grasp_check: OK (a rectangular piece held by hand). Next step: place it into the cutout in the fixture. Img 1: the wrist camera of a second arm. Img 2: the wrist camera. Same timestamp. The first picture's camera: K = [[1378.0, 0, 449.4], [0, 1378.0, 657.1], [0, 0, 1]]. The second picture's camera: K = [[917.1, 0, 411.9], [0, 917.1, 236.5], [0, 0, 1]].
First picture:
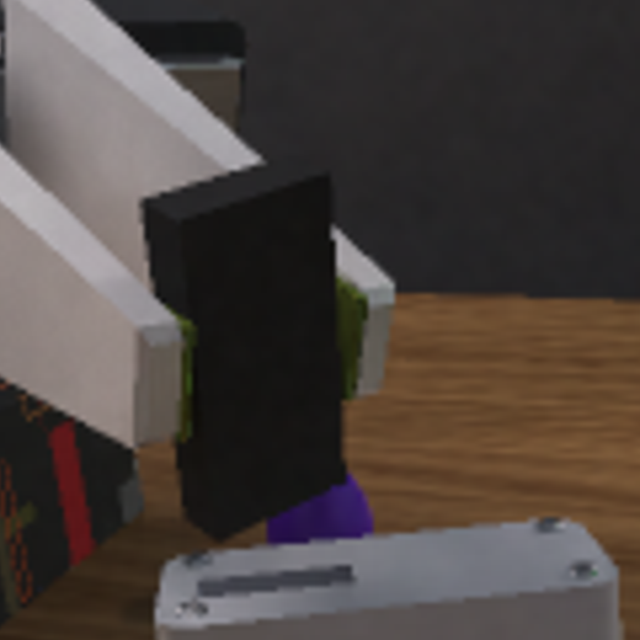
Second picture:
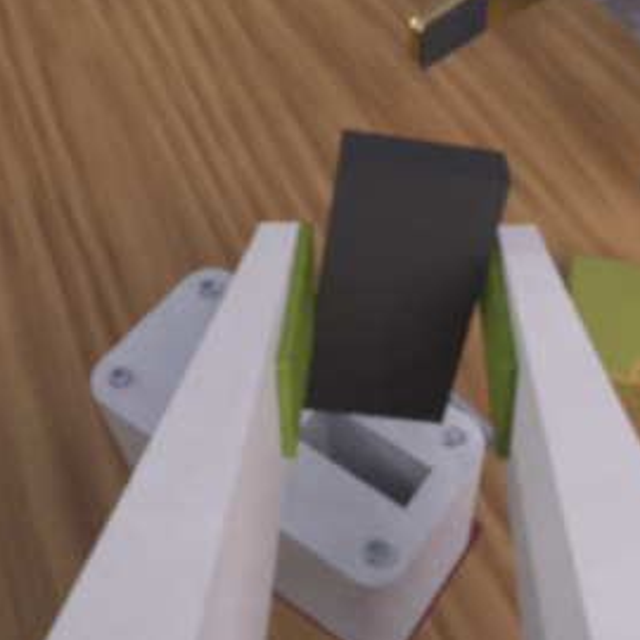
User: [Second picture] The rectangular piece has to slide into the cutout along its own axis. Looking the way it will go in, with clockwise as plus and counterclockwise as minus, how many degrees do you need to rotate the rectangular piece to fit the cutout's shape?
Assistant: +34°
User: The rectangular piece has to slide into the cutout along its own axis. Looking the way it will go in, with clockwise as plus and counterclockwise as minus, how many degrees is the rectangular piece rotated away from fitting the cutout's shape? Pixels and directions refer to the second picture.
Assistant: -34°
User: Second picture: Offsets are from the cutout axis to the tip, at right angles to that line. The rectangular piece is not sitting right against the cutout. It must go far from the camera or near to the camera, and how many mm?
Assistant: Near to the camera, by 3.0 mm.
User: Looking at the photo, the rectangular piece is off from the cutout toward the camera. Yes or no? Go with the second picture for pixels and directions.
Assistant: No
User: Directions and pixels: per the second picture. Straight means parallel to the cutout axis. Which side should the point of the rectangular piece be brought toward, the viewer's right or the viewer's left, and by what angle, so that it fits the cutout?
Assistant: The viewer's right, 11°
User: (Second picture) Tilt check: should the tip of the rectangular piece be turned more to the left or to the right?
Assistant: right
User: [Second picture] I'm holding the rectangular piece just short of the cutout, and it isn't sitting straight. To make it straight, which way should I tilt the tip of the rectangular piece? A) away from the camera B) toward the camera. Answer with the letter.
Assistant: A
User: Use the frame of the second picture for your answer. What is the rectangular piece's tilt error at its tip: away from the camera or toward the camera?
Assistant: The tip is off by 16° toward the camera.
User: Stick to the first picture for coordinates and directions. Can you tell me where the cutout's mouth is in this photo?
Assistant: (274, 581)
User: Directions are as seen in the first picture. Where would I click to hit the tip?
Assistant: (266, 500)
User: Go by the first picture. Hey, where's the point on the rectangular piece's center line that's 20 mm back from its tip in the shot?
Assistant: (255, 378)
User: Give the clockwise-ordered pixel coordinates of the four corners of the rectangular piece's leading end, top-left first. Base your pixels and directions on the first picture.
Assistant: (184, 518), (311, 460), (346, 482), (217, 543)
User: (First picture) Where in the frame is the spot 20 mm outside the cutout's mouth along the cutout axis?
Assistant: (260, 453)
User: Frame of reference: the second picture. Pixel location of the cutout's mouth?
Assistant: (362, 452)
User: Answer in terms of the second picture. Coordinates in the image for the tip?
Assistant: (372, 398)
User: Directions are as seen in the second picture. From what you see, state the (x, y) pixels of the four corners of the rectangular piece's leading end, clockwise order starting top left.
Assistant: (304, 373), (439, 388), (442, 424), (300, 409)
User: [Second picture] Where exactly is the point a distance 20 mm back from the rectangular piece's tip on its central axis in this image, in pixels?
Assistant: (392, 306)
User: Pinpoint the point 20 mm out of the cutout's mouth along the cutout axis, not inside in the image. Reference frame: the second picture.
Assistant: (359, 396)
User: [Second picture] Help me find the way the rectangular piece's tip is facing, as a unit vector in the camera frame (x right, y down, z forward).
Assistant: [-0.18, 0.81, 0.56]
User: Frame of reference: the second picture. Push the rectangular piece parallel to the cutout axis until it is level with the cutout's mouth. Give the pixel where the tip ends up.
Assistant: (373, 436)
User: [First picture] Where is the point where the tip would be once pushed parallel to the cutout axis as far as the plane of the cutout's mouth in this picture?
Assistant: (276, 588)
